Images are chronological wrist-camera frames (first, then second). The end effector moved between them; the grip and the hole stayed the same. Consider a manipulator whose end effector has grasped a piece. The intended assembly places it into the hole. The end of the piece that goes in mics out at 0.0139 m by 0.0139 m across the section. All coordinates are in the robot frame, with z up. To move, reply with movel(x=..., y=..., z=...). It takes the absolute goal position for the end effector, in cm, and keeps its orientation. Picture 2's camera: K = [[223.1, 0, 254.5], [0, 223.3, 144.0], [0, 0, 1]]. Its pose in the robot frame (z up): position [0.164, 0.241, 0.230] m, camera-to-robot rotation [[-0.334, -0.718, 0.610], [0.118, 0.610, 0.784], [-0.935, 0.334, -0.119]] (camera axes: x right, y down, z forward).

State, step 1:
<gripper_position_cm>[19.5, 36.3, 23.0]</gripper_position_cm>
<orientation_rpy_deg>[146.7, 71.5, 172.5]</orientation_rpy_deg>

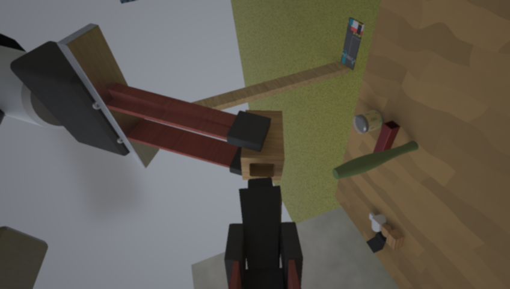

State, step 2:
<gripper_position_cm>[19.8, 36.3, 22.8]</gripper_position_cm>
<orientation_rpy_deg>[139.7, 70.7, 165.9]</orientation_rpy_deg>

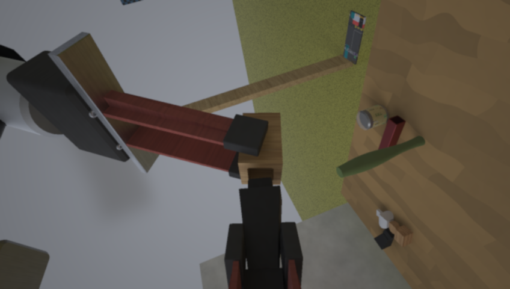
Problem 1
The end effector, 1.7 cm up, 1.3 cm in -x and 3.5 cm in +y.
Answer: movel(x=18.5, y=39.8, z=24.5)
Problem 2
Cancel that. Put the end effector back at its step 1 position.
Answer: movel(x=19.5, y=36.3, z=23.0)
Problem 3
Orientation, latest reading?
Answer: [139.7, 70.7, 165.9]
